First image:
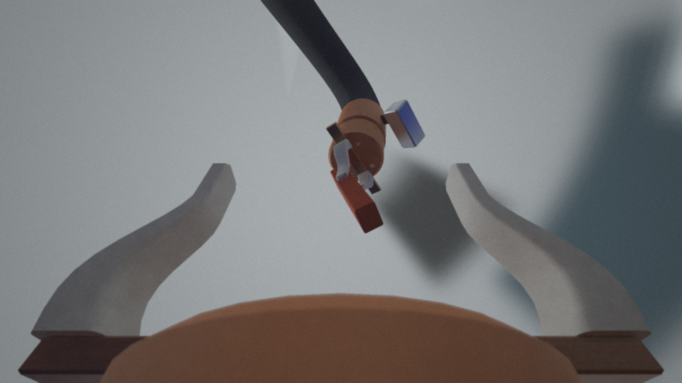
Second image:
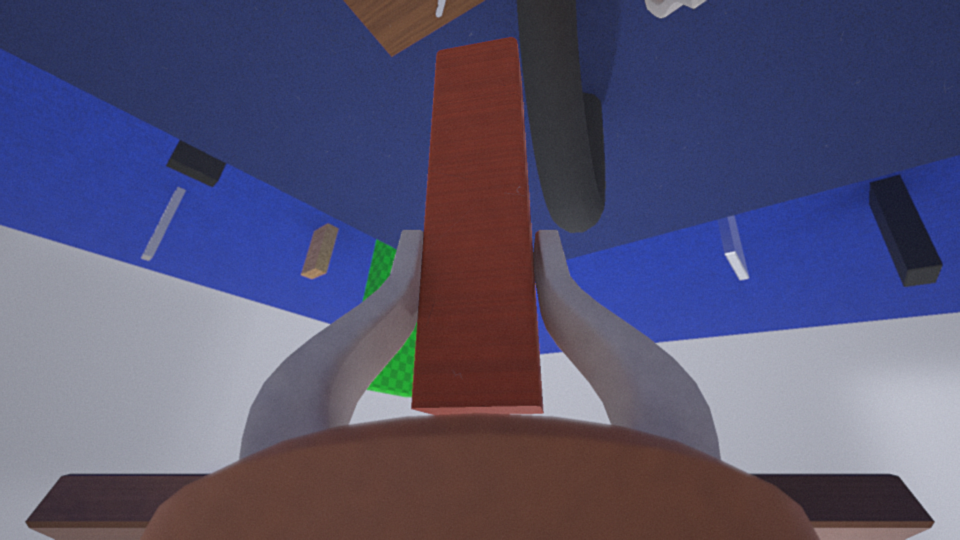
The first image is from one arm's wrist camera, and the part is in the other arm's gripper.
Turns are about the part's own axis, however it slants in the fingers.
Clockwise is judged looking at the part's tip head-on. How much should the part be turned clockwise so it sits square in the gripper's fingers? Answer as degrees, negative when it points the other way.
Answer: -11
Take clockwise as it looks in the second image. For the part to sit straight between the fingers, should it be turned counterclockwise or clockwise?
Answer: Clockwise
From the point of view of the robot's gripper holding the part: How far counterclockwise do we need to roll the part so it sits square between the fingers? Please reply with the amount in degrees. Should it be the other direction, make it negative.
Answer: -11
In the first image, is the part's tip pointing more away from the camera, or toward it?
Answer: Toward
